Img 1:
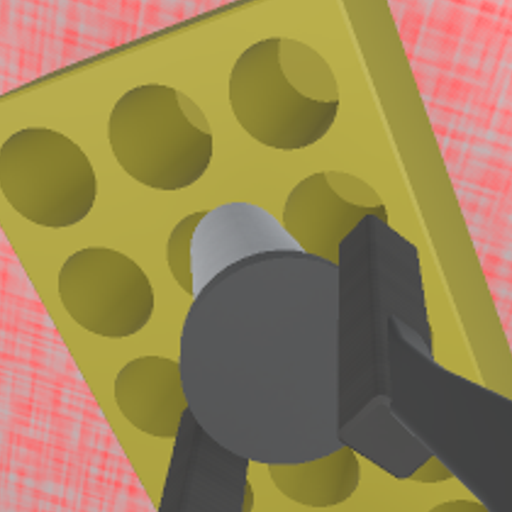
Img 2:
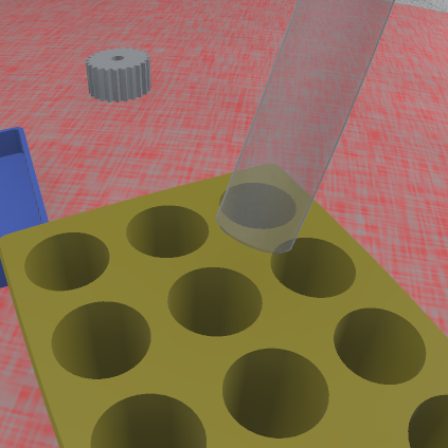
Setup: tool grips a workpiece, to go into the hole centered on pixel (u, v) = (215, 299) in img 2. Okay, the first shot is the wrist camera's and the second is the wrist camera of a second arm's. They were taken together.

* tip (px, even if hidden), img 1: (238, 249)
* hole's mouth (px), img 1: (216, 259)
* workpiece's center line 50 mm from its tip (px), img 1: (256, 289)
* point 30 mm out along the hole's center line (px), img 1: (171, 316)
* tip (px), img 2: (252, 234)
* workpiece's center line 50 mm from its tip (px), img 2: (330, 41)
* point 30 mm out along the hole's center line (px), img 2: (220, 202)
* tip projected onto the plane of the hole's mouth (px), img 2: (248, 274)
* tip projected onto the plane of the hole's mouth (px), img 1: (255, 226)

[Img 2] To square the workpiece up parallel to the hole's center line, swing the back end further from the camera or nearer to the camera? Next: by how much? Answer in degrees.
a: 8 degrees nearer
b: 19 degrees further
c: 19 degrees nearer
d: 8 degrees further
c

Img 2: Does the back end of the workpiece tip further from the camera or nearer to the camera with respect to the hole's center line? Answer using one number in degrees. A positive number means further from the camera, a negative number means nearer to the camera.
19

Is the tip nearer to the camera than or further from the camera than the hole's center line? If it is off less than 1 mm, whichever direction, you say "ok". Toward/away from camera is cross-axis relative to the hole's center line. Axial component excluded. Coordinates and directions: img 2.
further

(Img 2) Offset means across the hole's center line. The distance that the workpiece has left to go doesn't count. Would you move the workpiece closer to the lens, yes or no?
Yes

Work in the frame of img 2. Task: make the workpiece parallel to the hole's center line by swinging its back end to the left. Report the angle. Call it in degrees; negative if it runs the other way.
16

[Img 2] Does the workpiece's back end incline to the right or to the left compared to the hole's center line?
right

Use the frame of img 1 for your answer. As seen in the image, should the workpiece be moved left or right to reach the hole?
Left

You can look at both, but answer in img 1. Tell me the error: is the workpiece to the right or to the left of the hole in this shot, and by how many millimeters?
To the right, 10 millimeters

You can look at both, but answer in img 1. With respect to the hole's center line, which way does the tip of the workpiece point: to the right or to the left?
left

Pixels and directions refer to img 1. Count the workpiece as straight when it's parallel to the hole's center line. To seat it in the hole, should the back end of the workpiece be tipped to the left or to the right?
left
